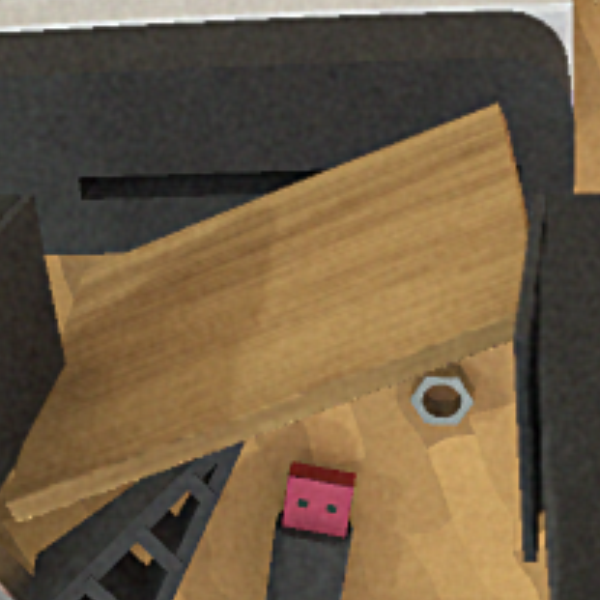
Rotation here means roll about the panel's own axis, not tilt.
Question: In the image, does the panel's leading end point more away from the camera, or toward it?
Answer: Away
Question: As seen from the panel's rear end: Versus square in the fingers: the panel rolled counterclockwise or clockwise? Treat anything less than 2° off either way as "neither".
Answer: Counterclockwise
